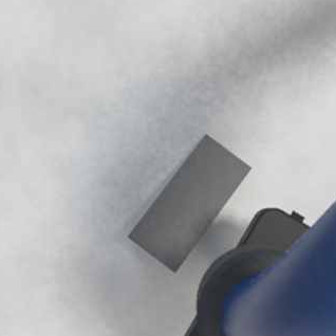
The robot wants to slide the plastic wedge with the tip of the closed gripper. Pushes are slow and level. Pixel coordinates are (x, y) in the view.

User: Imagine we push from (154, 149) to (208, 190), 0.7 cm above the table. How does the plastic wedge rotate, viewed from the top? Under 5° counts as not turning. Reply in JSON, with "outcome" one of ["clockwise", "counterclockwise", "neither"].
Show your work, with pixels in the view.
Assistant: In the view, it goes mostly right.
The center of mass is at (180, 215).
The push's line passes above the center of mass.
Pushing right, above the center of mass, turns it clockwise.
Answer: {"outcome": "clockwise"}
